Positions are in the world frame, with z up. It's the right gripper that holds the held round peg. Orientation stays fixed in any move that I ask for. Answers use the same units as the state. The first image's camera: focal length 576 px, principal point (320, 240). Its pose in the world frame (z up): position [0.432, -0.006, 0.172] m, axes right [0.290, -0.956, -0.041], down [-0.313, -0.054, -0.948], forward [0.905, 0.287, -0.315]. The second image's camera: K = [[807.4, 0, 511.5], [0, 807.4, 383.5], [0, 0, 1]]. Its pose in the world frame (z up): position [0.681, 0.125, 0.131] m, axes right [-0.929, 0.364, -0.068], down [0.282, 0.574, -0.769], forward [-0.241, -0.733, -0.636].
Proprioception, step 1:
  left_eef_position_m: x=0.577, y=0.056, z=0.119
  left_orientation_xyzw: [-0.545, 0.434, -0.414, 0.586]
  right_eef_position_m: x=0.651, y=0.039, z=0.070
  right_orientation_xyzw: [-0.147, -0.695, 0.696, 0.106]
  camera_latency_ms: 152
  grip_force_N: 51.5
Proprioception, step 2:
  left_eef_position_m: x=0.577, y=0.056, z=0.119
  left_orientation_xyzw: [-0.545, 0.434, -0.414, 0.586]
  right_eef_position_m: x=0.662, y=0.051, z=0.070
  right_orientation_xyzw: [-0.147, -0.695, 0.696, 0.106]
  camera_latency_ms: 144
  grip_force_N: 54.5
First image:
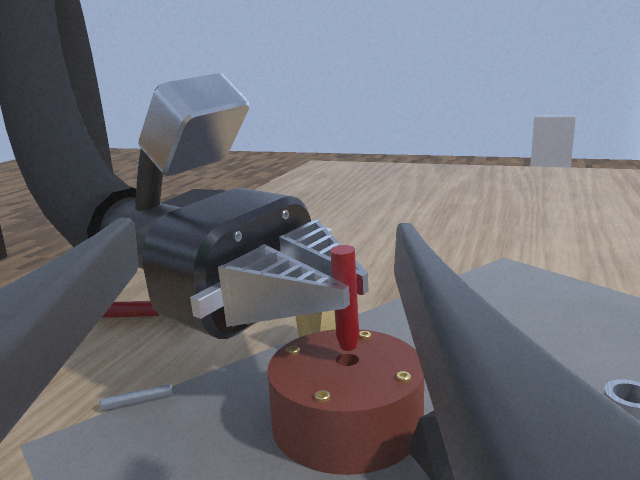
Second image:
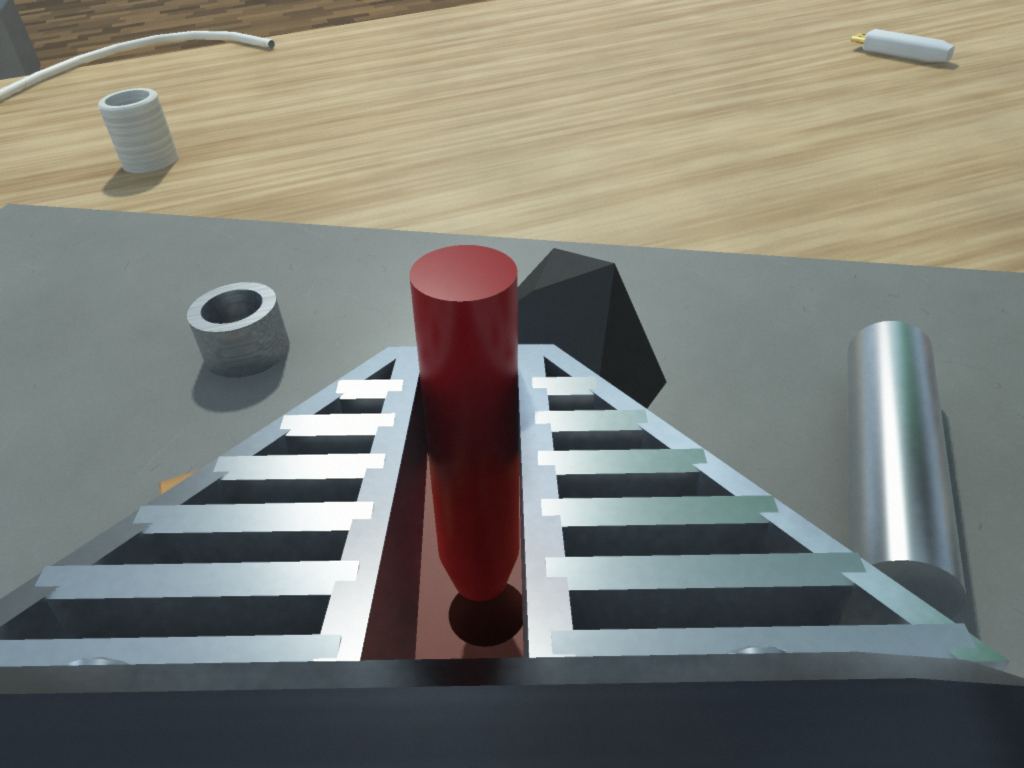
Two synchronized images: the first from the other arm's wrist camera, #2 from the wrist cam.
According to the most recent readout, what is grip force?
54.5 N

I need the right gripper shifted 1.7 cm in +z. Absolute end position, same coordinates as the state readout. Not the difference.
x=0.662, y=0.051, z=0.087
